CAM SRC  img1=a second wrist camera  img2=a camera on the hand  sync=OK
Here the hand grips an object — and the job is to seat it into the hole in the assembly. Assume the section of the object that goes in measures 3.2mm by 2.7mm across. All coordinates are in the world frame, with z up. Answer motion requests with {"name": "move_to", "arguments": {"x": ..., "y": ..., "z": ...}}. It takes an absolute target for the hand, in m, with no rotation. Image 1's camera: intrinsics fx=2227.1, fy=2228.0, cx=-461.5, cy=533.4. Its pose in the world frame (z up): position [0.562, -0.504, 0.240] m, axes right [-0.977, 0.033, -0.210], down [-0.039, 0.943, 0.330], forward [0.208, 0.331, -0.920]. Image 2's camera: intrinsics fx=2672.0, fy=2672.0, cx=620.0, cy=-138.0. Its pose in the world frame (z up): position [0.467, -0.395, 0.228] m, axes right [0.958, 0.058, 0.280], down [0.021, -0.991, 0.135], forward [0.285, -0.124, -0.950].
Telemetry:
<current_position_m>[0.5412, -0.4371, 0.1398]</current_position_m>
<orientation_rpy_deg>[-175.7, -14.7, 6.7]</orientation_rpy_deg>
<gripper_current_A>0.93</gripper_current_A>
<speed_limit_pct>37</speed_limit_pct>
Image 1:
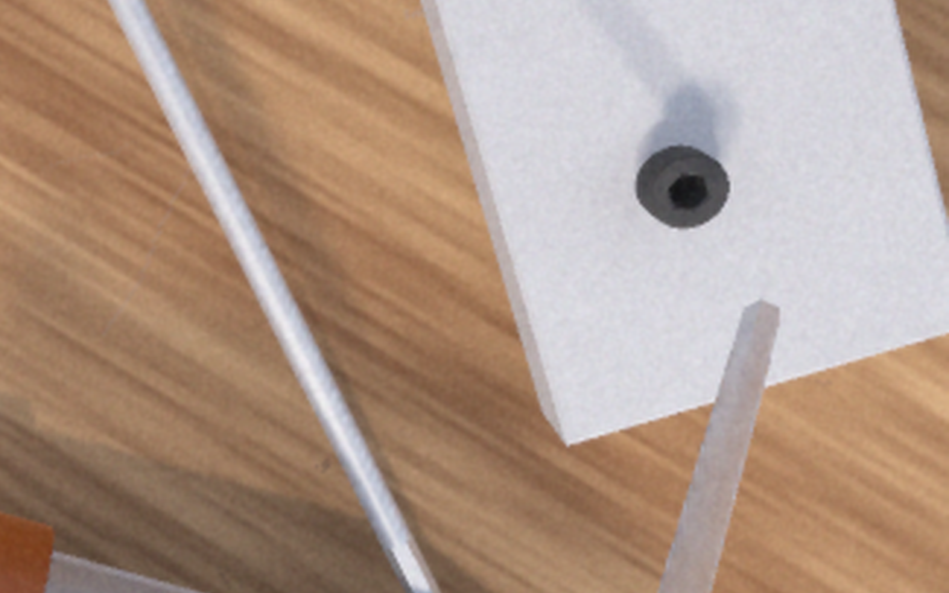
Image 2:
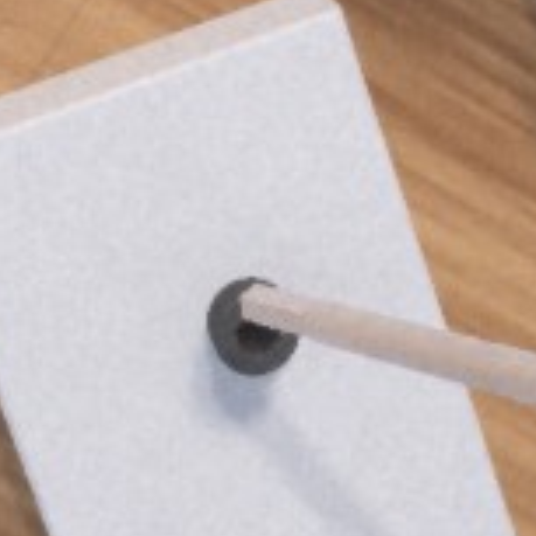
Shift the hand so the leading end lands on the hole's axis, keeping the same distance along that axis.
{"name": "move_to", "arguments": {"x": 0.5440, "y": -0.4448, "z": 0.1398}}
